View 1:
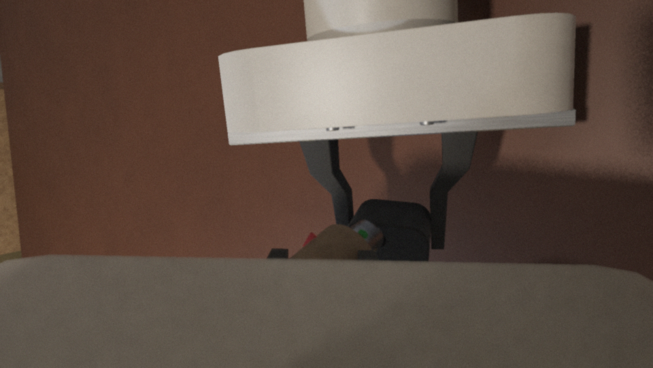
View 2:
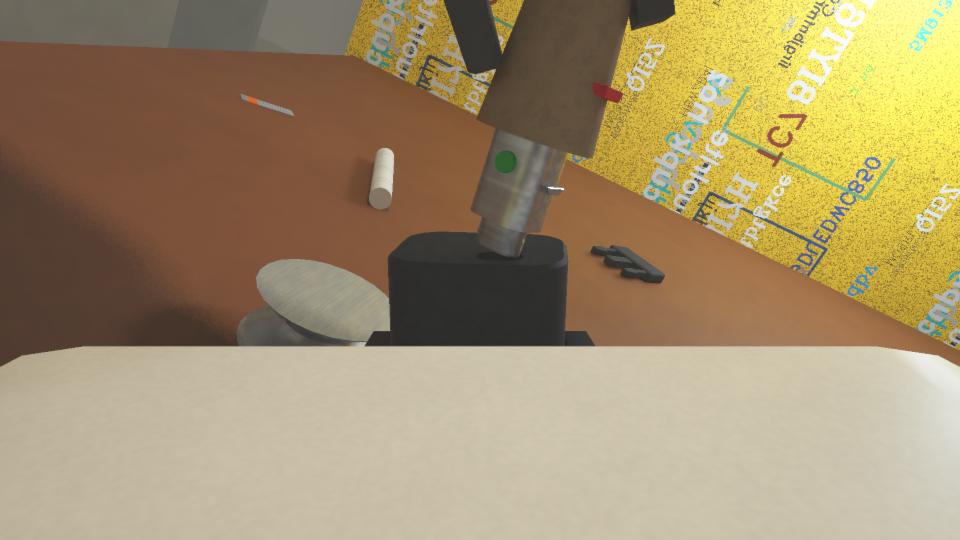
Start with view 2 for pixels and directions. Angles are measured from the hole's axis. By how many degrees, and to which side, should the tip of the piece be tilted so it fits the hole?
17° to the right

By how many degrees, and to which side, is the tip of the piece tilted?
17° to the left

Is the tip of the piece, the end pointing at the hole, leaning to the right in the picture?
No

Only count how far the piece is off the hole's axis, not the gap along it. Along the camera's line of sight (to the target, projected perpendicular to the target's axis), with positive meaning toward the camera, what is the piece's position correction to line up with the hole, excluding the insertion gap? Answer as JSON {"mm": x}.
{"mm": -3.9}

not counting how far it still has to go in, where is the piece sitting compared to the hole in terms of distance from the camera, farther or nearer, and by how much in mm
nearer, 3.9 mm
